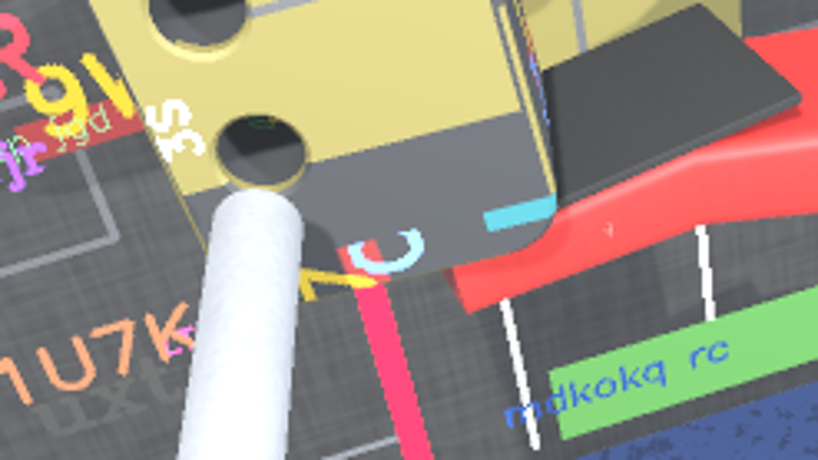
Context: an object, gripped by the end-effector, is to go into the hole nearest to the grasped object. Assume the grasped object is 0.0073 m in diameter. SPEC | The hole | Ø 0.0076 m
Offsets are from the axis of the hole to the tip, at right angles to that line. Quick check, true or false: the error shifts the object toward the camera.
False
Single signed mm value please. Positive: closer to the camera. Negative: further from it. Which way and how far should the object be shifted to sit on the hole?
1.6
